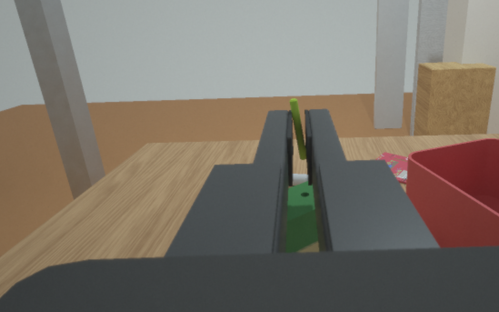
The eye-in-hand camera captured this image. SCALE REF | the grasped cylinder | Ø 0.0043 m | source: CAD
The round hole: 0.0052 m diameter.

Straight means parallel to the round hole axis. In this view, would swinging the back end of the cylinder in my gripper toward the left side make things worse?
Yes

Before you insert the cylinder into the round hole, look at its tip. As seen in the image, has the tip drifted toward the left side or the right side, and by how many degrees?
The right side, 7 degrees

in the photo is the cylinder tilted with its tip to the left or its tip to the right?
right
